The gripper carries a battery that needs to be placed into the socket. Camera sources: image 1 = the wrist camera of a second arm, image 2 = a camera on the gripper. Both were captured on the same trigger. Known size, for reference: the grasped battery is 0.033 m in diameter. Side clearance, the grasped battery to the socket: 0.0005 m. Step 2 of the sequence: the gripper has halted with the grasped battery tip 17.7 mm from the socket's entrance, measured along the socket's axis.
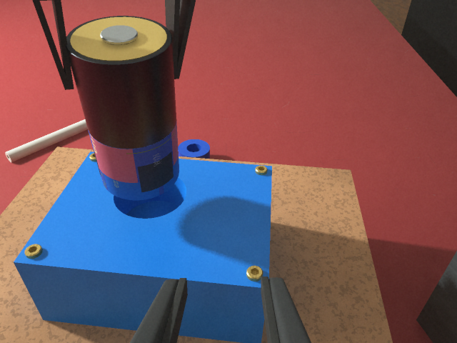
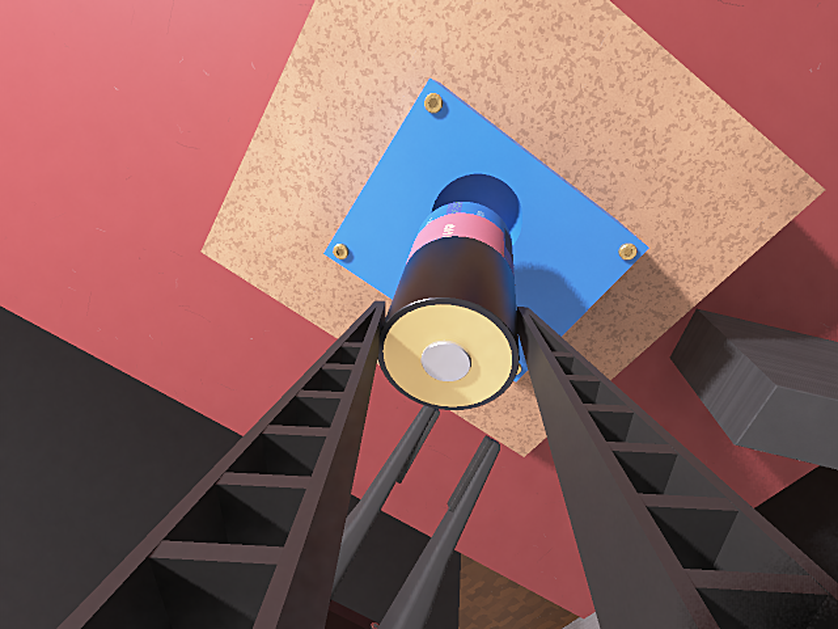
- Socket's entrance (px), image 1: (150, 193)
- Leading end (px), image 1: (141, 171)
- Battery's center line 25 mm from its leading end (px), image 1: (133, 126)
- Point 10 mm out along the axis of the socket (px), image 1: (148, 176)
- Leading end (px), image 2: (463, 248)
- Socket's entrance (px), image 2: (476, 221)
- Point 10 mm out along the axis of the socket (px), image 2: (475, 227)
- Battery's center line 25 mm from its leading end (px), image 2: (457, 283)
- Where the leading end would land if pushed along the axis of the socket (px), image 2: (464, 234)
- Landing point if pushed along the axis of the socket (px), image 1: (145, 202)
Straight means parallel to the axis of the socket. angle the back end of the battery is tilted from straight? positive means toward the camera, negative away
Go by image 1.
+7.7°
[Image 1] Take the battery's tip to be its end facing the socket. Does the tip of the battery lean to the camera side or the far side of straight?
It leans to the far side, by 7.7°.
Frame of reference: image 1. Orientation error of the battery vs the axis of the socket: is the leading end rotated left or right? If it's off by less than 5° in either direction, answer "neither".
neither
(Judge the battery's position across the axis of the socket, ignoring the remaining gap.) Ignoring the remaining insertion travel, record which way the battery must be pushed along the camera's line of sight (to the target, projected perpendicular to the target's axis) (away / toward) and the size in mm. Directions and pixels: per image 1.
Away, 6 mm
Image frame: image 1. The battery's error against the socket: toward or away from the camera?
Toward
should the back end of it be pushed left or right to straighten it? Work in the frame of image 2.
right
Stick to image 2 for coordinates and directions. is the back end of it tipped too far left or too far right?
left
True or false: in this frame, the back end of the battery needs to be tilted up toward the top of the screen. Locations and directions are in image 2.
True
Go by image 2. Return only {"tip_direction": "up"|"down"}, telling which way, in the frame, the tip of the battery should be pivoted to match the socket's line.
{"tip_direction": "down"}
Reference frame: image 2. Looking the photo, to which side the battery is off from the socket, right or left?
Left
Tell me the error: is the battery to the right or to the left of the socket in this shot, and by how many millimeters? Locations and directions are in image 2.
To the left, 4 millimeters
